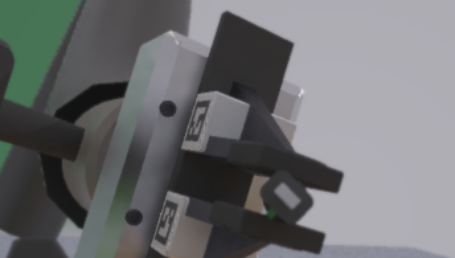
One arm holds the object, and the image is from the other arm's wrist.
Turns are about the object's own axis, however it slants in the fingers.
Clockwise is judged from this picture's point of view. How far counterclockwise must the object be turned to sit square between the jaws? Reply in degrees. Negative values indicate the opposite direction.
28

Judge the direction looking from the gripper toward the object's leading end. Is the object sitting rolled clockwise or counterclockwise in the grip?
Counterclockwise

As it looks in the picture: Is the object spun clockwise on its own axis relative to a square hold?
Yes
